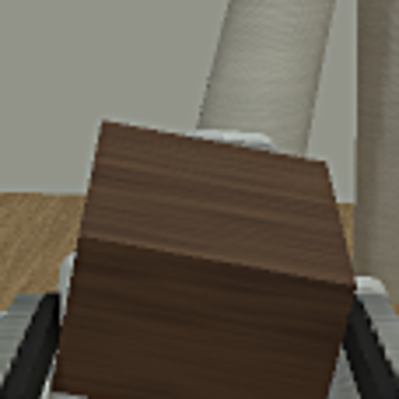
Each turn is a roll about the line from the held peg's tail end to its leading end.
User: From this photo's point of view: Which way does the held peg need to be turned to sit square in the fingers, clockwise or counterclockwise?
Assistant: Counterclockwise
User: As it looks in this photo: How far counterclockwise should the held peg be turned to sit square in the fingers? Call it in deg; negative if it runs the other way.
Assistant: 11
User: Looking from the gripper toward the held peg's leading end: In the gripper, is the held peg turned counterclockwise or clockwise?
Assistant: Clockwise
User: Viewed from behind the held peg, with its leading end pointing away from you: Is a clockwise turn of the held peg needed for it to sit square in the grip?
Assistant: No
